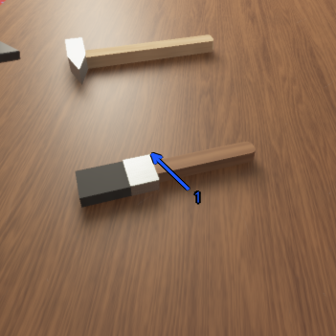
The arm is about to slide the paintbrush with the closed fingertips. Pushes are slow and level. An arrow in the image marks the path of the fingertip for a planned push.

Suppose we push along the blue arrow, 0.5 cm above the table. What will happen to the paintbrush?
It slides, and turns counterclockwise by about 30° (seen from above).
